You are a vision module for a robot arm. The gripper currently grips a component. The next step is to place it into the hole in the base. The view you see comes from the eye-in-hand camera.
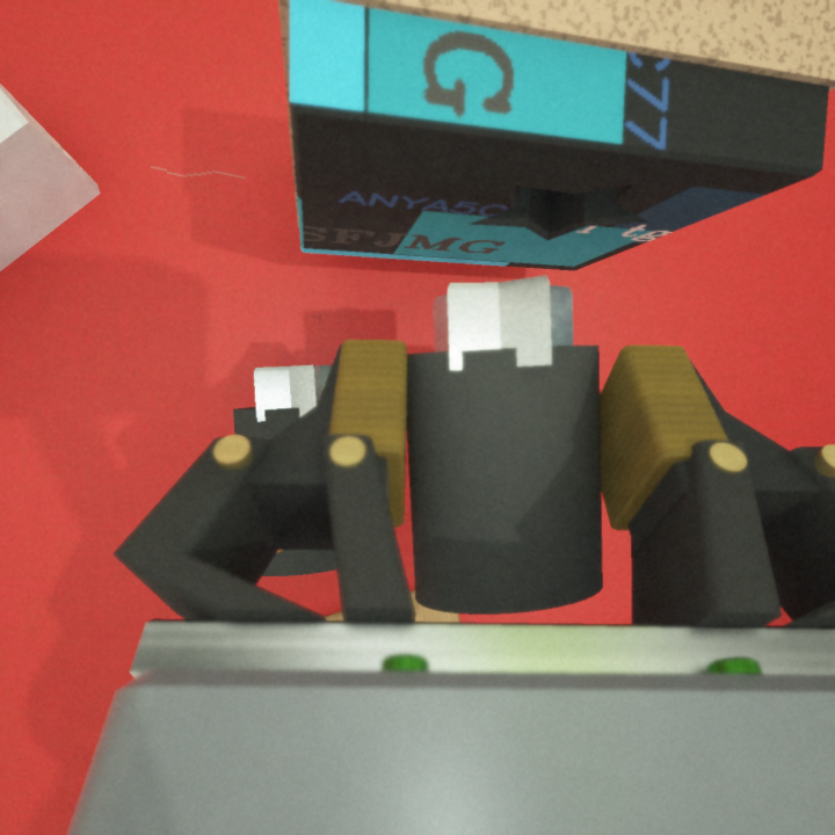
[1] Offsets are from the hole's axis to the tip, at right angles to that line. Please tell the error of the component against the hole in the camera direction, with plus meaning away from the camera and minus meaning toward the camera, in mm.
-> -8.0 mm

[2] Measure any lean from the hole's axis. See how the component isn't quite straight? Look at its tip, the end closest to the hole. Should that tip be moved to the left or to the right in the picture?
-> Right

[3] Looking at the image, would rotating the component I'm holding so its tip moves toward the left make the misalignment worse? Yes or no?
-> Yes

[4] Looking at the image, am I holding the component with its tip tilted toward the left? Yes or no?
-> Yes

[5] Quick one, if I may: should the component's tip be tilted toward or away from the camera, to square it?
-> Away

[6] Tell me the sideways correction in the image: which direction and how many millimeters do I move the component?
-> Right, 10.6 mm

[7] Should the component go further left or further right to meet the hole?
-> right

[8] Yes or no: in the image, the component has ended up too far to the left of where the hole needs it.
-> Yes
